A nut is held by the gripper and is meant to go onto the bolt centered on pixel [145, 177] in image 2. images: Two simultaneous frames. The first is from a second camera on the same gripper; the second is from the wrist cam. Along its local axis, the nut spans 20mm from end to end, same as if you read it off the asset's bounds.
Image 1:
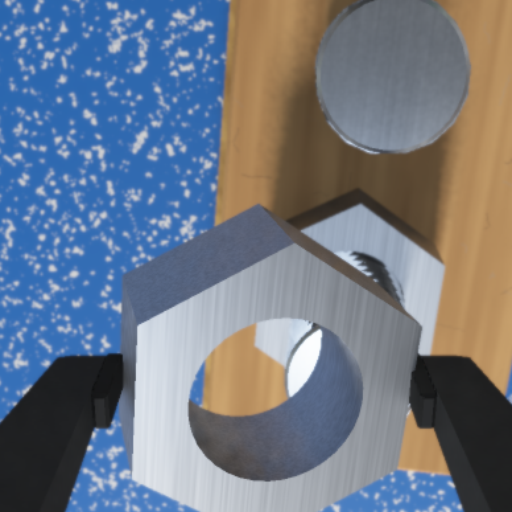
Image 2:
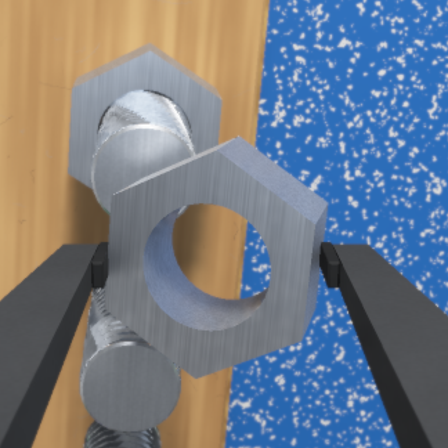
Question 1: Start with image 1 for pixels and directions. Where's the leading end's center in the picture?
(245, 345)
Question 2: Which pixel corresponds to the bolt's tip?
(351, 382)
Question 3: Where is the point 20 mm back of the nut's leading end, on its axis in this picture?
(276, 401)
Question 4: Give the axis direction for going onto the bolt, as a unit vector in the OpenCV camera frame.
[0.07, -0.38, 0.92]
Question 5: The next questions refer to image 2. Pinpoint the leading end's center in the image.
(229, 242)
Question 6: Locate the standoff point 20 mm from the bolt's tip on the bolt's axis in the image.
(145, 202)
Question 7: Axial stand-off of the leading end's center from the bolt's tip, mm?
13 mm
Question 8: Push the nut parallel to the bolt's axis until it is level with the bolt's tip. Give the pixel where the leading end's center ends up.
(224, 224)
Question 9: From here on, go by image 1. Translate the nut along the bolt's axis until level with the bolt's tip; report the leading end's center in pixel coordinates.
(252, 319)
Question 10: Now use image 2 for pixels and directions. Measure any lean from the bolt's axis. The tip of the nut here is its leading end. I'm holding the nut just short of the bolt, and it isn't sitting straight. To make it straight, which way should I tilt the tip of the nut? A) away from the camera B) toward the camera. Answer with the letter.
B
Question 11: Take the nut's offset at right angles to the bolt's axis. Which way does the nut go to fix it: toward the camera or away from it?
Toward the camera, 13 mm.
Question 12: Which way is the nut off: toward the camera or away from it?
Away from the camera, 13 mm.
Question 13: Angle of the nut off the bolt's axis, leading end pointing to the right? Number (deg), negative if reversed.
+16
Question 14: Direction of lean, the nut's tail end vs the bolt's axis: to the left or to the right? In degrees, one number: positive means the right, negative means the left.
-16
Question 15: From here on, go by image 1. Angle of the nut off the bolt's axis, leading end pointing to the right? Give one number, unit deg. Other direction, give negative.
-17
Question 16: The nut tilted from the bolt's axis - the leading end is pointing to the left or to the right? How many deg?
Left, 17 degrees
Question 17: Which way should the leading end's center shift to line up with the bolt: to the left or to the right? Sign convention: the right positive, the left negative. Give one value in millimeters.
+18
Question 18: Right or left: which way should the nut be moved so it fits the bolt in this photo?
right
